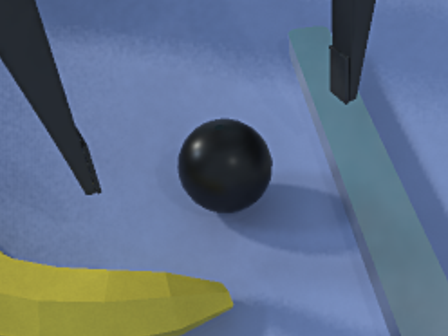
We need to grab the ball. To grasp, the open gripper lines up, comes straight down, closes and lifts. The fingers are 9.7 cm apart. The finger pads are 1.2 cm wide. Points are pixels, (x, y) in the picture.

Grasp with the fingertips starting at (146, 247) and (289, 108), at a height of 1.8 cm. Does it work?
Yes
